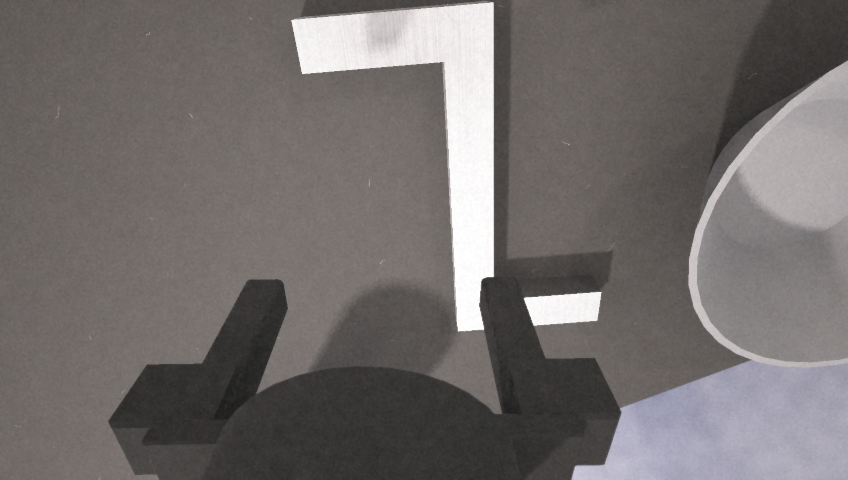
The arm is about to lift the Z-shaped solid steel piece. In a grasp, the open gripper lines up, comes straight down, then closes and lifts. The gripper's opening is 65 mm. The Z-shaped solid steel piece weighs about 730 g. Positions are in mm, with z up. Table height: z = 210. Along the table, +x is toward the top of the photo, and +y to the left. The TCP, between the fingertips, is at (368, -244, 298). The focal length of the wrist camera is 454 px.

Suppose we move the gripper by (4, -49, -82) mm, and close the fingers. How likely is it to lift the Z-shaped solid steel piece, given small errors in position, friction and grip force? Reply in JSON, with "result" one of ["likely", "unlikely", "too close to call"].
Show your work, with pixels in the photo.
Open fingertips: (424, 185) and (555, 185)
Their height above the table: 6 mm
Way in: clear.
The fingers overlap it by 11 mm from their tips.
Width at the pads: 20 mm
Once gripped, the pads press on it head-on.
Weight: about 730 g
Center of mass: (470, 190), 2 mm horizontally from the middle of where it's gripped
The pads can hold that.
Answer: {"result": "likely"}
